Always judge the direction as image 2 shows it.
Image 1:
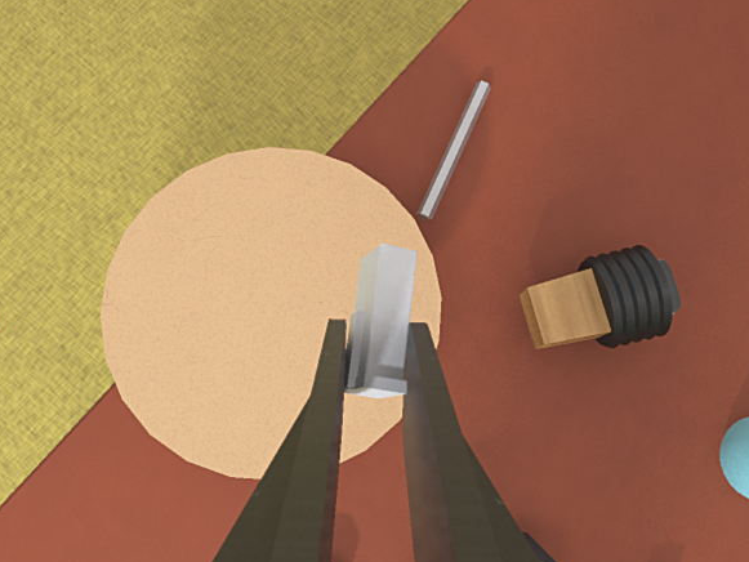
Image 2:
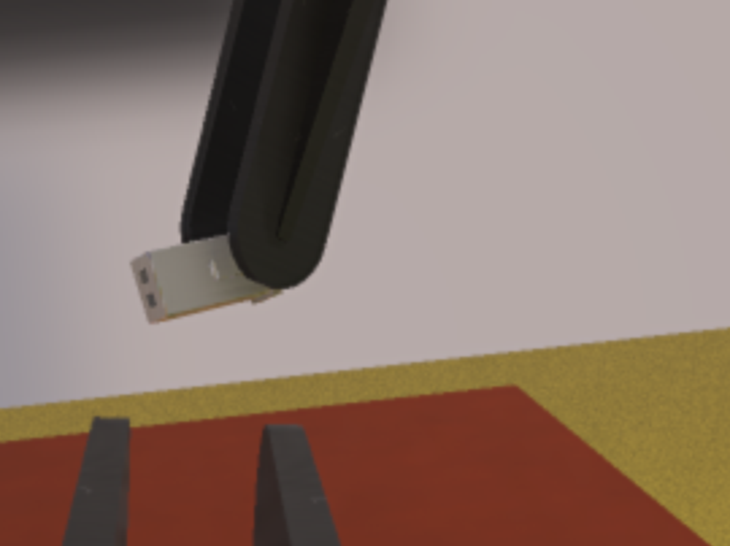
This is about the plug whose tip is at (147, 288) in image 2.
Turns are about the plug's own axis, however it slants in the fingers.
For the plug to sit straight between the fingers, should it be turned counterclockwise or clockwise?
Clockwise
